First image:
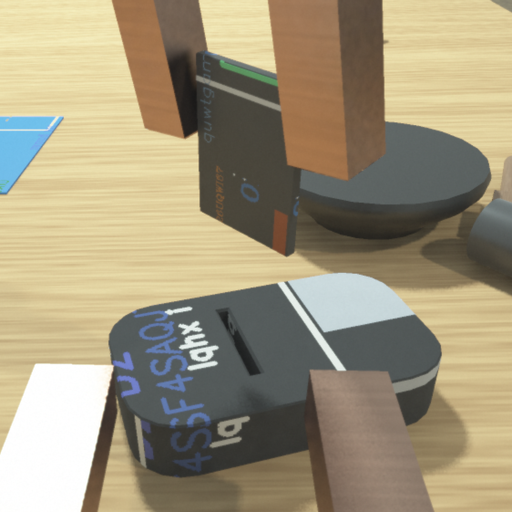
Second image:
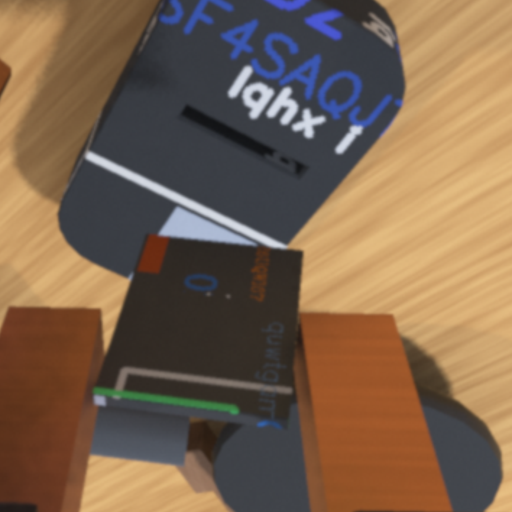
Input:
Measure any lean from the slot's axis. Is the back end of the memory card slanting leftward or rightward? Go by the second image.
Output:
It slants leftward.

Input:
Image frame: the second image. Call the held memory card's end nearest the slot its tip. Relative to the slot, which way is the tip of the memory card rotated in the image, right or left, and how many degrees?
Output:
Right, 3 degrees

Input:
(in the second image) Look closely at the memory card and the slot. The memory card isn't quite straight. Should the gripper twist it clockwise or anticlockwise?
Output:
clockwise

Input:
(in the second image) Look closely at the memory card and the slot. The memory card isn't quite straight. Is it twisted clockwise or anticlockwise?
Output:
anticlockwise

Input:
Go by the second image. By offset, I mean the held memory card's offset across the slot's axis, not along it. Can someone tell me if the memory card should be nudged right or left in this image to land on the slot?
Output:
It should be nudged right.

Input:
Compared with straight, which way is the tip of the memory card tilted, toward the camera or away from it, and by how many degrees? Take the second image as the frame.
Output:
Away from the camera, 2°

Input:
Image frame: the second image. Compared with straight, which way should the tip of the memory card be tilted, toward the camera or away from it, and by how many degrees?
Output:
Toward the camera, 2°
